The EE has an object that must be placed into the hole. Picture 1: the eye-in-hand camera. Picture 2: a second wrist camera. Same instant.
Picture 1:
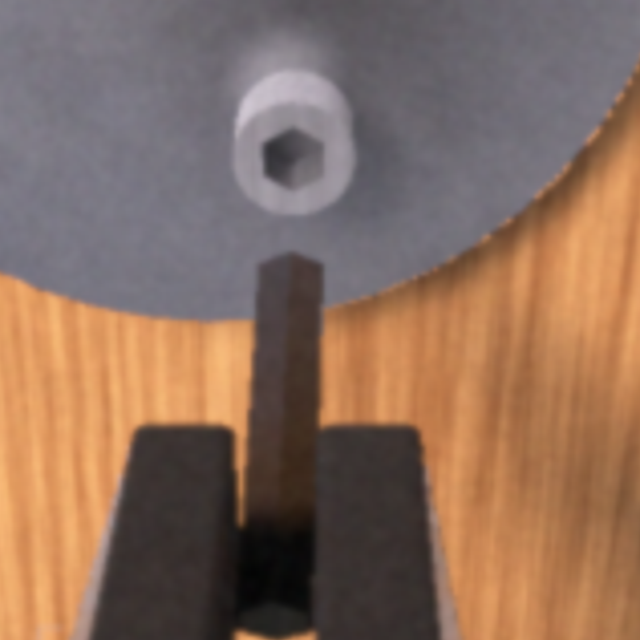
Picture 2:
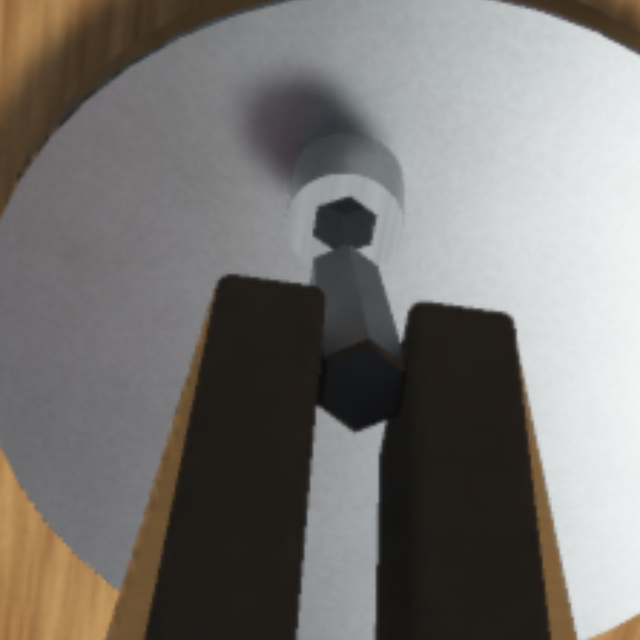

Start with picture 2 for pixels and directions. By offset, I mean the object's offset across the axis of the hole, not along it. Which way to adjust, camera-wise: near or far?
Far.

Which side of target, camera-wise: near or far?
Near.

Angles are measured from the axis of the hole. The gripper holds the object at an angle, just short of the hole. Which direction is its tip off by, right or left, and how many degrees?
Left, 3 degrees

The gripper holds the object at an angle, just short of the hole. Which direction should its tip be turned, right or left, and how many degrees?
Right, 3 degrees

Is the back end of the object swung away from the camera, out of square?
No

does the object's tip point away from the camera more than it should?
yes

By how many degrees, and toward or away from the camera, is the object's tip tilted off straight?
20 degrees, away from the camera.
